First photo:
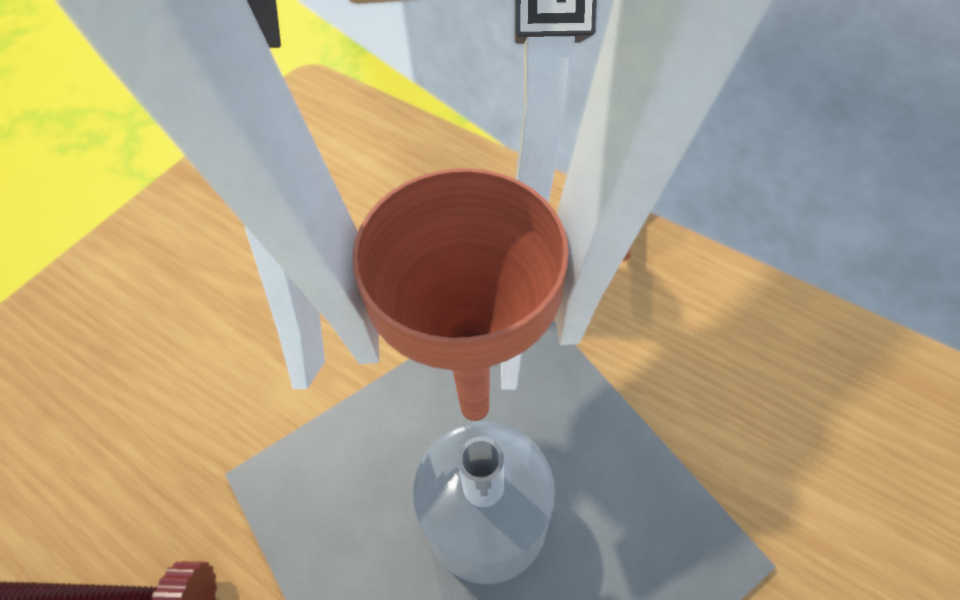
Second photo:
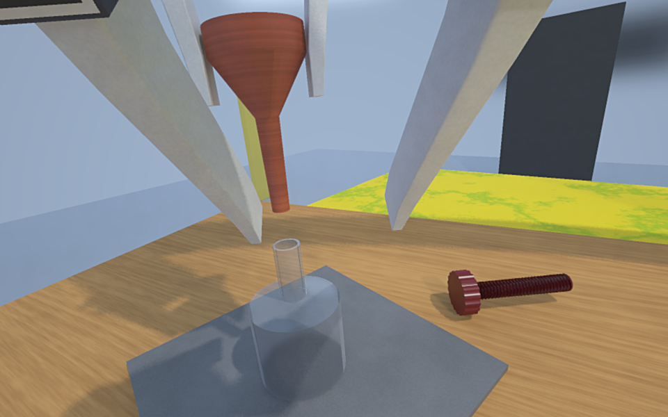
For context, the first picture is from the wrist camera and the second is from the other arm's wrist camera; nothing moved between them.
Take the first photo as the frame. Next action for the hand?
Move the held component 8 mm to the near side. Then slide it straight in.
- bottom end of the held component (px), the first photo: x=474, y=407
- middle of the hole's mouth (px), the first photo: x=480, y=458
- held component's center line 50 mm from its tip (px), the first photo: x=466, y=311
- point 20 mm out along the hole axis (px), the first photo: x=478, y=434
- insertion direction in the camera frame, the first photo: [0.03, 0.53, 0.84]
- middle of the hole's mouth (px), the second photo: x=286, y=244
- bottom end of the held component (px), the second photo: x=281, y=210
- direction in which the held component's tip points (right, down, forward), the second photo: [0.09, 0.94, 0.32]
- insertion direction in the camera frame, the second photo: [0.08, 0.94, 0.33]
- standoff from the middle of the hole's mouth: 20 mm
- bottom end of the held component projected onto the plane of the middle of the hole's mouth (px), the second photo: x=287, y=251
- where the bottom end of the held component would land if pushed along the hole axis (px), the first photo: x=477, y=433
